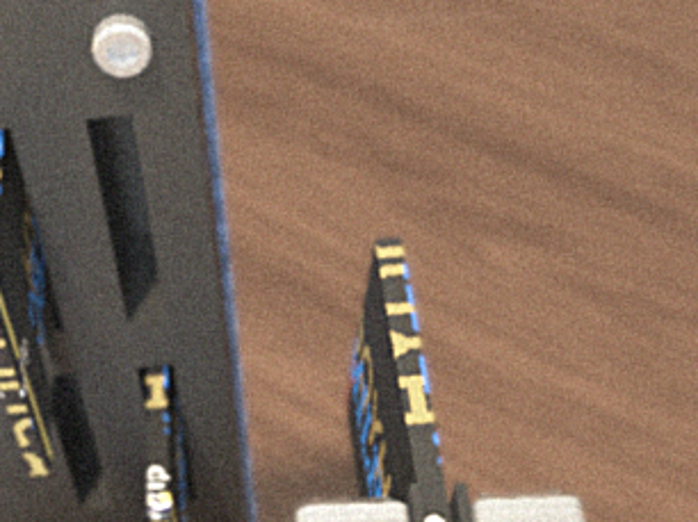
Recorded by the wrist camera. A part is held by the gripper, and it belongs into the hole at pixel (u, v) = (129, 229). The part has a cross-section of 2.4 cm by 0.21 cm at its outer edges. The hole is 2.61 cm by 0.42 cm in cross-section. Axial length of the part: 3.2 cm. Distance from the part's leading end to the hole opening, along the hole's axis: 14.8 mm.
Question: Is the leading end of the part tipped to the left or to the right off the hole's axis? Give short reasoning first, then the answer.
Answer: Leading end at (369, 325)
10 mm back along its center line: (385, 420)
If it were straight, that would be at (380, 413)
The difference has a component of 6.1 px to the right
At about 11.56 px/mm, that's 6.1 / 11.56 = 0.5 mm
Its rear end leans asin(0.5 / 10) = 3° that way, so its leading end points to the left
Answer: Left
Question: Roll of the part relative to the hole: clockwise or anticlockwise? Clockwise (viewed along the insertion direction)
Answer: Clockwise
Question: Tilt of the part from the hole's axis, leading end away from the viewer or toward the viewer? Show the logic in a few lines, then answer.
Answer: Leading end at (369, 325)
10 mm back along its center line: (385, 420)
If it were straight, that would be at (380, 413)
The difference has a component of 8.9 px away from the viewer
At about 7.28 px/mm, that's 8.9 / 7.28 = 1.2 mm
Its rear end leans asin(1.2 / 10) = 7° that way, so its leading end points toward the viewer
Answer: Toward
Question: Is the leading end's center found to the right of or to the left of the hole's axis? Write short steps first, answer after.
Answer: Leading end at (369, 325), hole at (129, 229)
Gap along the axis ≈ 14.8 mm
Pushed straight in, it lands at (355, 206)
Its miss has a component of 226.5 px to the right
Scale that way ≈ 10.44 px/mm
Offset = 226.5 / 10.44 = 21.7 mm
Answer: Right
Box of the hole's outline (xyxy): [85, 114, 166, 325]
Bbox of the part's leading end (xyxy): [344, 234, 400, 399]
